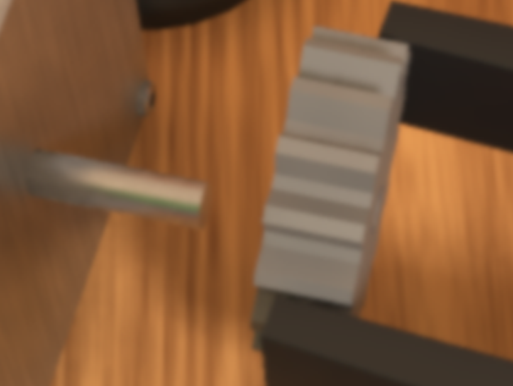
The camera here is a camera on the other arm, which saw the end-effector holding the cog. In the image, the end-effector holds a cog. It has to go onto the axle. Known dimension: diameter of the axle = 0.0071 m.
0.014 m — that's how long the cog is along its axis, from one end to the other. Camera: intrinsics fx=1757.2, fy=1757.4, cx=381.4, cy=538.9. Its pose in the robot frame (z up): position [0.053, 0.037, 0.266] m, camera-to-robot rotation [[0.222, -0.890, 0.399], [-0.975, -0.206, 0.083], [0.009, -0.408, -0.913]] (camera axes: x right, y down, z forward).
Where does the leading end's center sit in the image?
[285, 191]
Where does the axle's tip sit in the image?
[205, 206]
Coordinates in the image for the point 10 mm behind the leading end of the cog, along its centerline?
[350, 205]
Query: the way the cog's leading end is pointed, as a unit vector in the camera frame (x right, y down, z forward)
[-0.98, -0.20, 0.01]
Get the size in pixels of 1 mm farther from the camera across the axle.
1.4
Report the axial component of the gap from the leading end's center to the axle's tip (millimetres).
11.4
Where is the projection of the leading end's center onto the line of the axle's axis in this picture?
[278, 220]
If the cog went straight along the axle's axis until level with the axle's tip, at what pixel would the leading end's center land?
[212, 177]
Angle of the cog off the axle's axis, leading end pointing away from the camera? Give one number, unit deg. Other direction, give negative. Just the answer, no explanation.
-4
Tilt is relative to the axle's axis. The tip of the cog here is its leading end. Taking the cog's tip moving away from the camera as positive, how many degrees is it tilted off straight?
-4°
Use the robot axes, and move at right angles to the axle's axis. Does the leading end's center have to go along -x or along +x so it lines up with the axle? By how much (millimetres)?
4.6 mm -x
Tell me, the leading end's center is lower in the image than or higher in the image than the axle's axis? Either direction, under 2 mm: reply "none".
higher
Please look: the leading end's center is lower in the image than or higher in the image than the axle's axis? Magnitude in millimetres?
4.4 mm higher
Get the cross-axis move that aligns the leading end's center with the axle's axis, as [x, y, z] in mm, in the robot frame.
[-4.6, 0.0, -1.0]
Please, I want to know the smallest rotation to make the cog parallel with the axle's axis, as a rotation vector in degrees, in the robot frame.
[-4, 0, -2]
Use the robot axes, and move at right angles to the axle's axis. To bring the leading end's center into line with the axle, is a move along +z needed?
no
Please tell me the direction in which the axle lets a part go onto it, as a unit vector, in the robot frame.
[0.00, 1.00, 0.00]
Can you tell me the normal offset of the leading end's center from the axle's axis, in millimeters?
4.7
